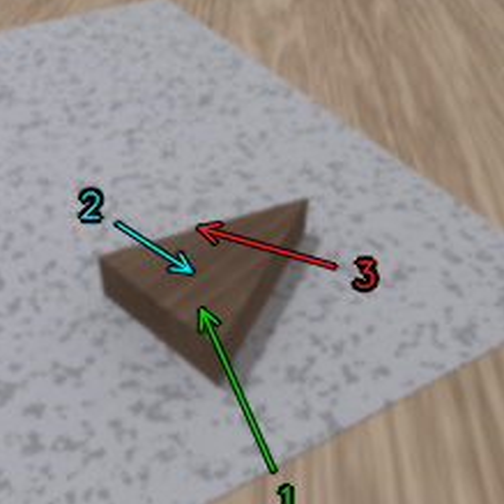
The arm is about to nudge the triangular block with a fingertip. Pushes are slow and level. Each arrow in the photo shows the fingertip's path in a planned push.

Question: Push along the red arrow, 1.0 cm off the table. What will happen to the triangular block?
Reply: It slides, and turns counterclockwise by about 60° (seen from above).
